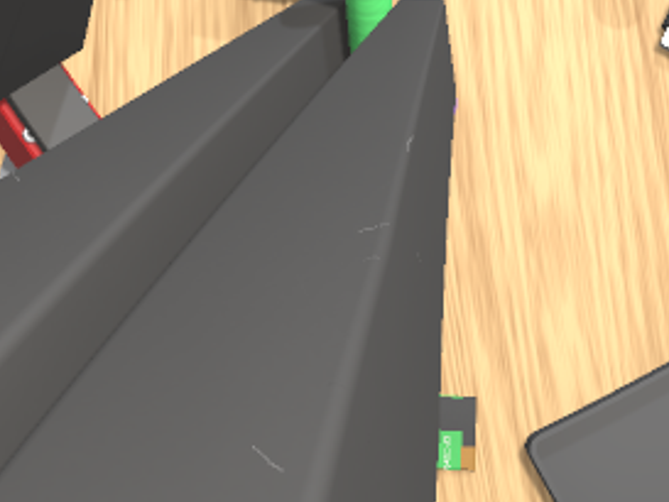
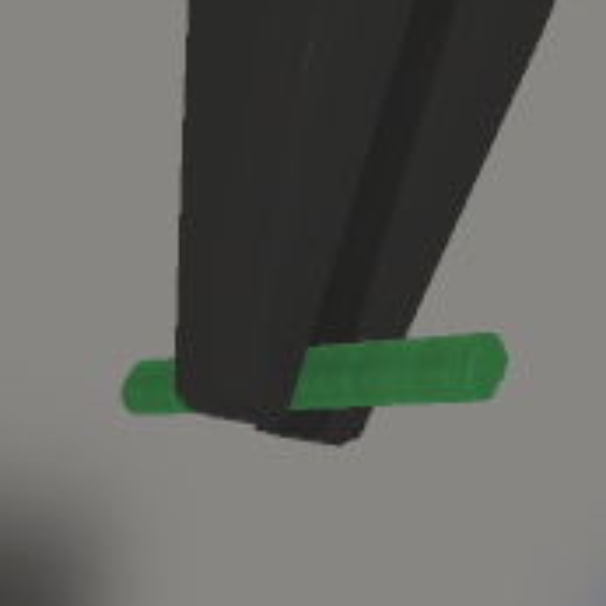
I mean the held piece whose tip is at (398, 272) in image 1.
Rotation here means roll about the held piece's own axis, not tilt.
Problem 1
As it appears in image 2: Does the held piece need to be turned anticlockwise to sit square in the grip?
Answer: Yes
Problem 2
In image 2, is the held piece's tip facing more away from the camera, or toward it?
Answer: Toward
